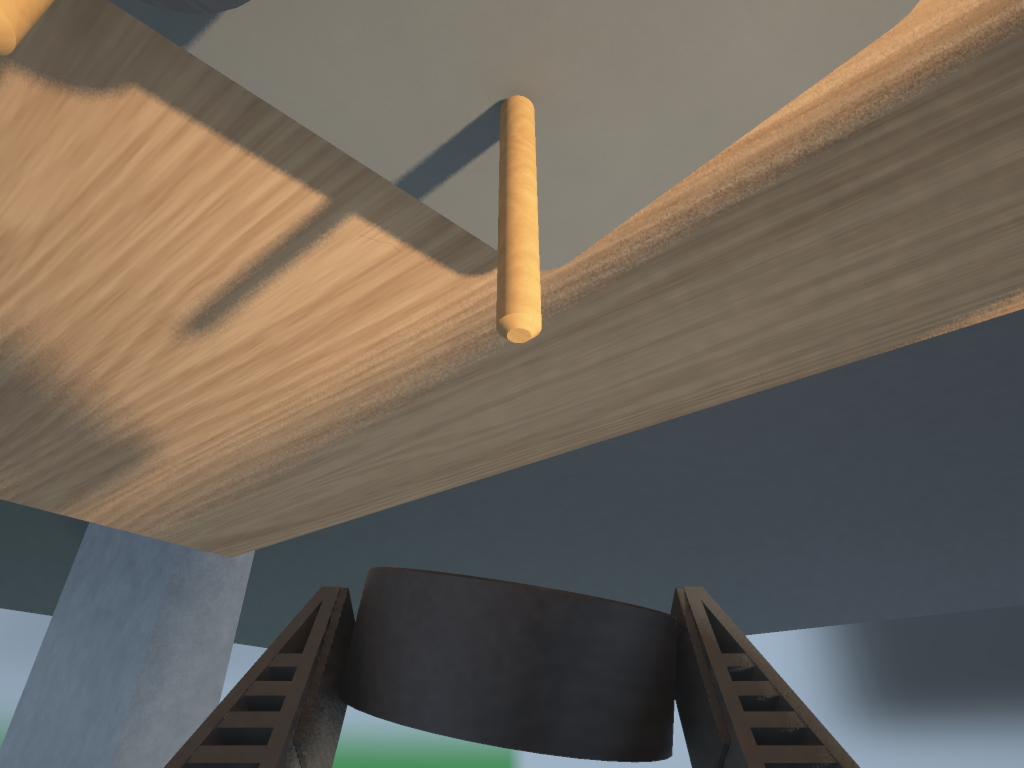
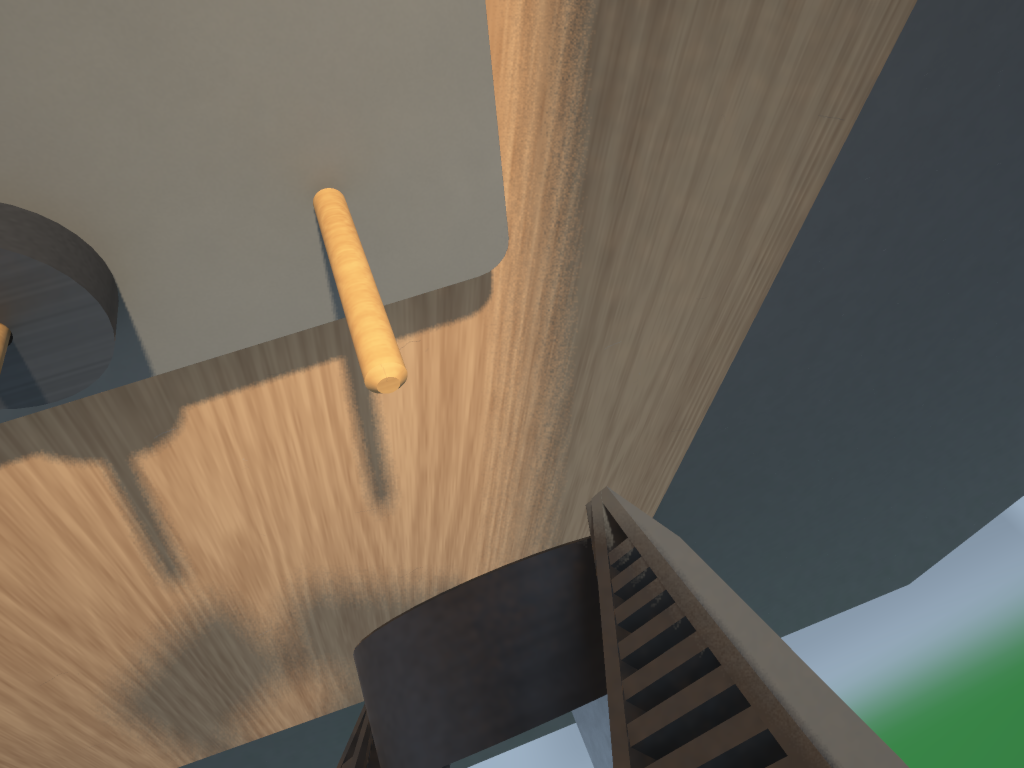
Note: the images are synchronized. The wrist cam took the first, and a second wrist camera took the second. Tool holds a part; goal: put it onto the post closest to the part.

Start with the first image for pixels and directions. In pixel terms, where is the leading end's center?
[520, 595]
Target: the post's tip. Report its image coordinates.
[519, 335]
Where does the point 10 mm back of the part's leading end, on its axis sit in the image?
[509, 673]
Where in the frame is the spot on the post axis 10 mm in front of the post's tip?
[519, 387]
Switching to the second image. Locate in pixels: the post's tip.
[388, 385]
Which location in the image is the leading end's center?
[505, 594]
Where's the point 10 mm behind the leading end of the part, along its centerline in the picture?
[532, 667]
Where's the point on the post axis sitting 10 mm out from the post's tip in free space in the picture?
[402, 429]
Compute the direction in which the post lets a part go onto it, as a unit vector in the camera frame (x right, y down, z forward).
[-0.36, -0.70, 0.62]
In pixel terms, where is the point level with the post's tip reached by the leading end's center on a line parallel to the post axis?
[431, 398]
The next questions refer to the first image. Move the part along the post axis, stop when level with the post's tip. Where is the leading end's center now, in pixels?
[518, 368]
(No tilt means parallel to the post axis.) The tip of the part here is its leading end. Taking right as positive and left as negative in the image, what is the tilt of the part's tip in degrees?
9°
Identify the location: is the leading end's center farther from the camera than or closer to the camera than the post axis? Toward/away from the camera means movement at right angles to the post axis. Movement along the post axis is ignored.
farther
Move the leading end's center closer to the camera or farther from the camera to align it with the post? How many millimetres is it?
9.3 mm closer
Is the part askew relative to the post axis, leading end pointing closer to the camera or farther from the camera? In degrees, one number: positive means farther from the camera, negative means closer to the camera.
-10
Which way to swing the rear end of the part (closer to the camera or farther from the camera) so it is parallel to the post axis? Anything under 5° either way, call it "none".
closer
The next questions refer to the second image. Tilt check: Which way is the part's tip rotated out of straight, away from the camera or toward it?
The tip is rotated 13° toward the camera.
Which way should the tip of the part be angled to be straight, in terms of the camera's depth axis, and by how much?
Away from the camera, 13°
